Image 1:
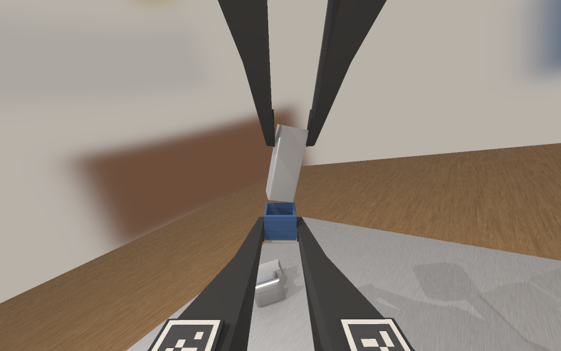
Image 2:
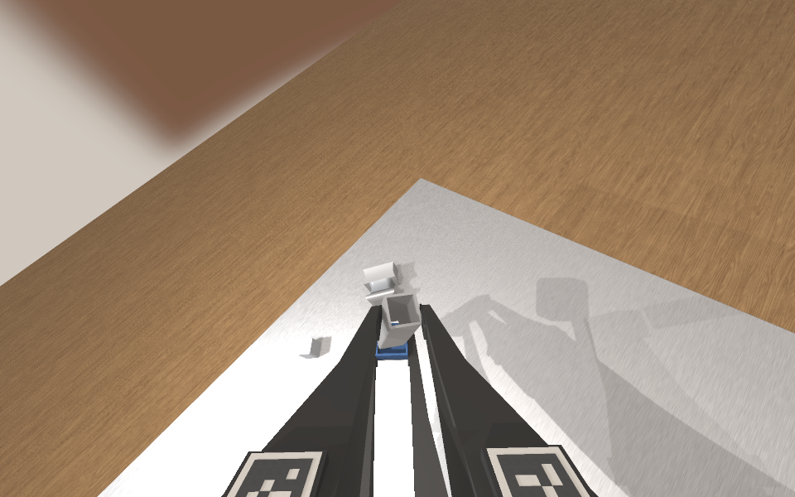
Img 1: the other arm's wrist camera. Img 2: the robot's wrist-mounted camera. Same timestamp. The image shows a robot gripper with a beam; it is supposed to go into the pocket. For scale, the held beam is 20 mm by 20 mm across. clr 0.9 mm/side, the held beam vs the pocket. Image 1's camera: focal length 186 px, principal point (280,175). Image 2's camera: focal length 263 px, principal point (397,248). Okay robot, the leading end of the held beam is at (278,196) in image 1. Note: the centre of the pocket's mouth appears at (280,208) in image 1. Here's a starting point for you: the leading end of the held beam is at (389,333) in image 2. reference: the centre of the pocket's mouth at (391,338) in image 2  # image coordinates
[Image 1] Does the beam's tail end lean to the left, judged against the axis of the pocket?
no
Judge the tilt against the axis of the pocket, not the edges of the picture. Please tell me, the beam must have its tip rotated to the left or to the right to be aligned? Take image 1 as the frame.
To the right.
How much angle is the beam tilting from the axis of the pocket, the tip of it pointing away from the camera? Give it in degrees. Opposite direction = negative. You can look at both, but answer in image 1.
0
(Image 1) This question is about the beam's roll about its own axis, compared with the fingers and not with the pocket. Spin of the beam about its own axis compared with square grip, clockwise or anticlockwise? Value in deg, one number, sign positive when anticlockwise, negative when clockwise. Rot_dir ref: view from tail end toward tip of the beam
10
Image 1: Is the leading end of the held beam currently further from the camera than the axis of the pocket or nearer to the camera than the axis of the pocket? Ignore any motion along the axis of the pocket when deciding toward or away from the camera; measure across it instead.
further
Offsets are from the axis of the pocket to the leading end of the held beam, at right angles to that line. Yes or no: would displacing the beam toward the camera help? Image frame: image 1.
Yes
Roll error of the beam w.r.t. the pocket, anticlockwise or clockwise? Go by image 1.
anticlockwise
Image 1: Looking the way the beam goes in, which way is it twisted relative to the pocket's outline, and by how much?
Counterclockwise, 10°
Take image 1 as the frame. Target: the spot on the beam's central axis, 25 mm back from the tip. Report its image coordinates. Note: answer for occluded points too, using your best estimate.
(284,166)
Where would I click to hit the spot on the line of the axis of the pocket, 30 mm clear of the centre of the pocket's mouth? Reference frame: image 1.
(280,173)
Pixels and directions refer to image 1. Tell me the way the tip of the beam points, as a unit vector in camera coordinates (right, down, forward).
[-0.18, 0.95, 0.26]
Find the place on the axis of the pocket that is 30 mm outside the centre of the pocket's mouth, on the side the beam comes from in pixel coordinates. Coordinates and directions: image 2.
(390,328)
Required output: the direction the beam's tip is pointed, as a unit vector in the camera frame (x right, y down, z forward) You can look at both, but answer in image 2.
[-0.17, 0.52, 0.84]
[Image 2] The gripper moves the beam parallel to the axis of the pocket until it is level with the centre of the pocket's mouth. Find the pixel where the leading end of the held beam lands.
(390,336)
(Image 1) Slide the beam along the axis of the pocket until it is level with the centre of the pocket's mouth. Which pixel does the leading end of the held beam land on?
(278,207)
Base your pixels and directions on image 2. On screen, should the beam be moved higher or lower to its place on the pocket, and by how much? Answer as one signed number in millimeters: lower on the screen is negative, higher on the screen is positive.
-2 mm
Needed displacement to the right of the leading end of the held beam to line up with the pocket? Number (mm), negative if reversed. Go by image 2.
1
